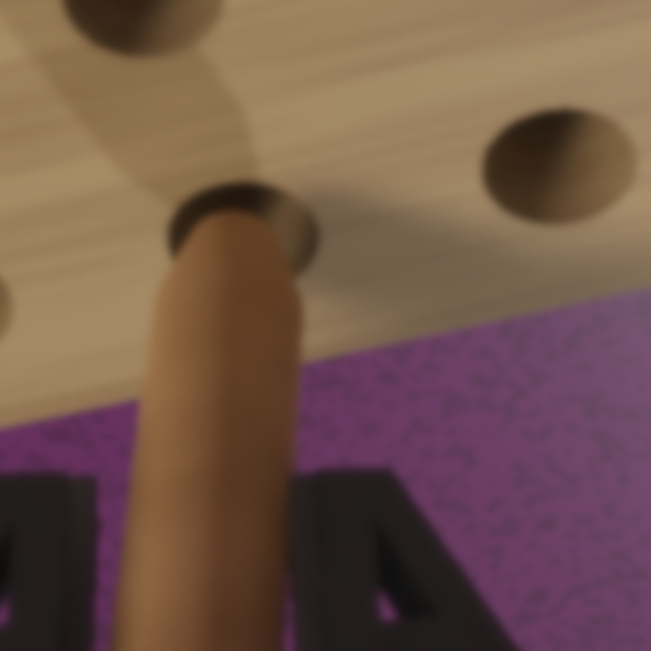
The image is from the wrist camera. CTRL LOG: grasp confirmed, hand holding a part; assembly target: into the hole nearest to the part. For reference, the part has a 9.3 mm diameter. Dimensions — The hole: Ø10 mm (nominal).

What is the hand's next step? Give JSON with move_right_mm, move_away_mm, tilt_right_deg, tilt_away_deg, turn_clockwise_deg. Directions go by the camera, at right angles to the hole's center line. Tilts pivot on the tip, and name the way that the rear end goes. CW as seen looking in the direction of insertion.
{"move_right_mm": 0.5, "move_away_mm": 1.8, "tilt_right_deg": 4, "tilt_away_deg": 0, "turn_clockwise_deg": 0}
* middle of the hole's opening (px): (242, 238)
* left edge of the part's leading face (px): (190, 243)
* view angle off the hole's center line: 45°
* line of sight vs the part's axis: 45°
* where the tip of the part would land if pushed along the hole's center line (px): (235, 218)
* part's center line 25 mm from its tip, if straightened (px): (235, 577)
